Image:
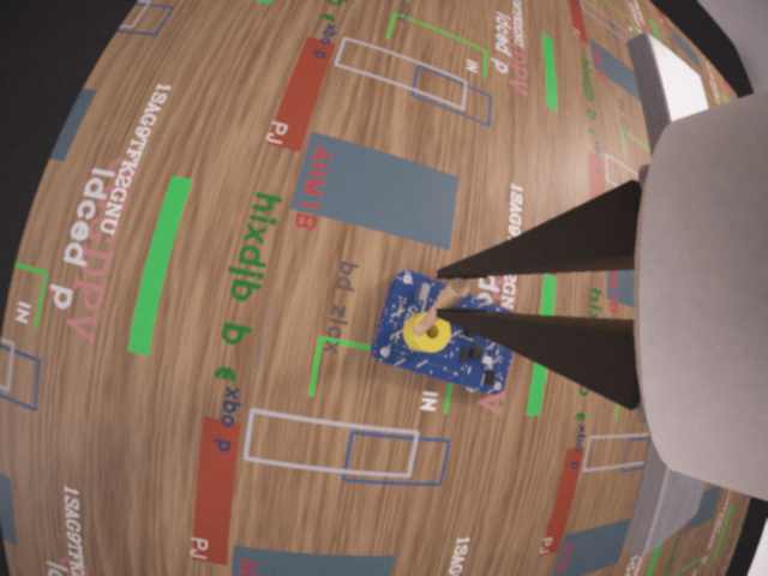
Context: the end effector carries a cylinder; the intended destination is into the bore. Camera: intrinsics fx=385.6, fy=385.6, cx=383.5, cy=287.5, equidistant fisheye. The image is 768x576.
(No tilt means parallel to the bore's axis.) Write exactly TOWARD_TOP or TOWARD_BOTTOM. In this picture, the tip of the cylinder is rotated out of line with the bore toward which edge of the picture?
TOWARD_BOTTOM

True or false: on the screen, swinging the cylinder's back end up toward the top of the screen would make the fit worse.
True

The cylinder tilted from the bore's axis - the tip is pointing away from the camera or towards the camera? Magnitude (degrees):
away, 5 degrees

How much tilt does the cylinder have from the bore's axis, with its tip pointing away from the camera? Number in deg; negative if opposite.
5

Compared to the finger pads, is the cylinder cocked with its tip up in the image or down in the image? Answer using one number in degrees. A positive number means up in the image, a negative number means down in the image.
-24

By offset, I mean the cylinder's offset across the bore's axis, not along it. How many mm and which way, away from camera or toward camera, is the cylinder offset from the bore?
8.8 mm toward the camera.

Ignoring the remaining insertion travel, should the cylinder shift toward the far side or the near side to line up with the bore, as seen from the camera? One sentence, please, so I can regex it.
It should shift toward the far side.
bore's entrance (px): (432, 331)
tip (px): (418, 331)
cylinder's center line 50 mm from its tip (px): (456, 290)
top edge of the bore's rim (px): (432, 324)
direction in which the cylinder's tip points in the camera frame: [-0.21, 0.41, 0.89]
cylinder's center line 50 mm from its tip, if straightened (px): (470, 329)
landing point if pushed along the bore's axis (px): (416, 331)
